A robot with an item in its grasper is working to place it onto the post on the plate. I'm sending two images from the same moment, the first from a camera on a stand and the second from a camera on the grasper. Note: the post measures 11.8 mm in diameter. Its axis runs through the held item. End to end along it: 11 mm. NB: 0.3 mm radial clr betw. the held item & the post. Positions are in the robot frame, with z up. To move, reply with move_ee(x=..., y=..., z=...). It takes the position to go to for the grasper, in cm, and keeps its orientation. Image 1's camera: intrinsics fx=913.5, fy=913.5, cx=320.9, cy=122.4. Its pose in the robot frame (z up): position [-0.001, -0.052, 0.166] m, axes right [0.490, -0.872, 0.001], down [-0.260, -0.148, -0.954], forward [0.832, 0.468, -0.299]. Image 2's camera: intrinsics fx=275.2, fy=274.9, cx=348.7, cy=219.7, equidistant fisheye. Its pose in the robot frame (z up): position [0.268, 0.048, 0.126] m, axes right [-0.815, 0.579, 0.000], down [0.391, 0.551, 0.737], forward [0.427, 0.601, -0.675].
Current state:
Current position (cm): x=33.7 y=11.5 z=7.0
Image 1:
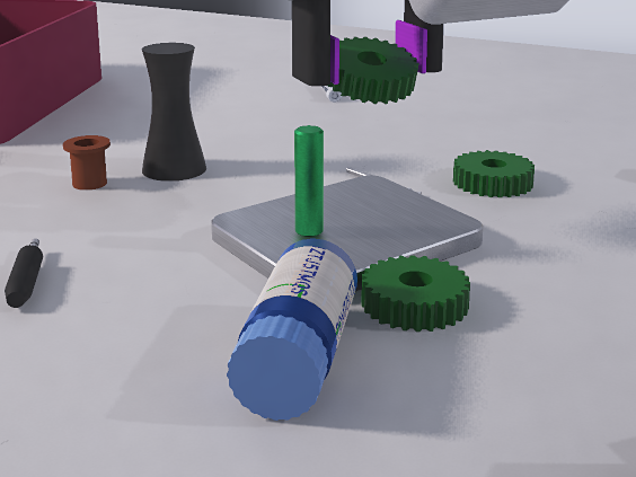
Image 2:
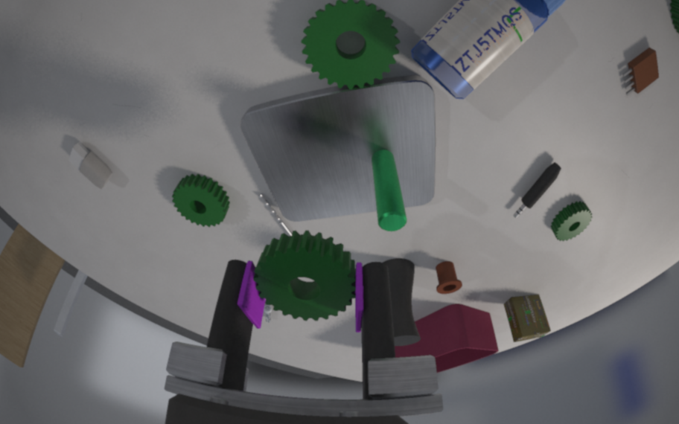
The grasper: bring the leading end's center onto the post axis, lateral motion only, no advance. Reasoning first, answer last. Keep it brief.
Now at x=33.7 y=11.5 z=7.0
Move by x=-3.6 y=0.8 z=0.0
x: 33.7 - 3.6 = 30.1
y: 11.5 + 0.8 = 12.3
z: 7.0 + 0.0 = 7.0
So: move_ee(x=30.1, y=12.3, z=7.0)
